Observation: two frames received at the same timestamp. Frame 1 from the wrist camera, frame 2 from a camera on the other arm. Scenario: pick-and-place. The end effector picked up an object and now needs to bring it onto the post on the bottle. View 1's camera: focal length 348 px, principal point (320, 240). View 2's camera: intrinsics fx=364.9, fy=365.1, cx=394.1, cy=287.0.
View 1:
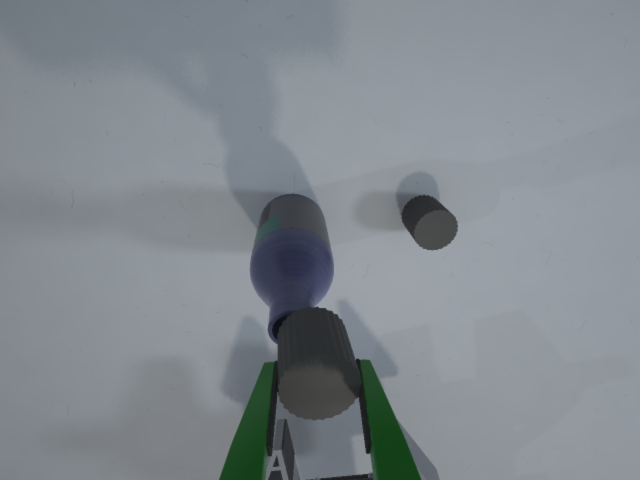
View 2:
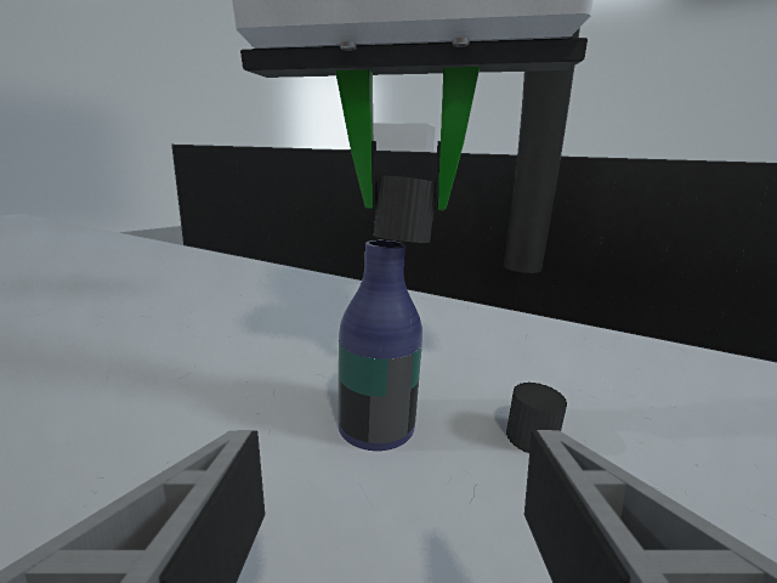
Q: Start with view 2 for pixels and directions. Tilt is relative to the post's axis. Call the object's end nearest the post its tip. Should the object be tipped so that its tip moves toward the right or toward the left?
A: Its tip should move toward the right.
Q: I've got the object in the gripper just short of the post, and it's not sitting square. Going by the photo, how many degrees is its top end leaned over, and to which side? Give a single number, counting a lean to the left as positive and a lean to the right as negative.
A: -3°
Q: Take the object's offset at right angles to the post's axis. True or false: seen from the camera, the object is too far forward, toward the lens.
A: True
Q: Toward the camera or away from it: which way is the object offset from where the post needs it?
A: Toward
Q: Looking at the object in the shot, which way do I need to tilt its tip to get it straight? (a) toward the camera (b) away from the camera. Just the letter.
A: b
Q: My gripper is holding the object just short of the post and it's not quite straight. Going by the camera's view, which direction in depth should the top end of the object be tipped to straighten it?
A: Toward the camera
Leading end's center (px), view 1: (312, 336)
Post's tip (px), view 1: (292, 330)
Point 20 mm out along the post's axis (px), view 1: (291, 379)
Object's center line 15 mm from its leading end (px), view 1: (317, 369)
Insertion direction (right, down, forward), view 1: [-0.07, -0.44, 0.89]
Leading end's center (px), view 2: (401, 238)
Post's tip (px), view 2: (385, 243)
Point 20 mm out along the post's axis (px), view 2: (387, 191)
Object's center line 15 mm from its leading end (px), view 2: (406, 199)
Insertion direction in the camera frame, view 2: [-0.06, 0.95, 0.30]
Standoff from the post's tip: 2.6 mm
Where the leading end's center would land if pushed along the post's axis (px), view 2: (401, 245)
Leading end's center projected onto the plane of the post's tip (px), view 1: (311, 331)
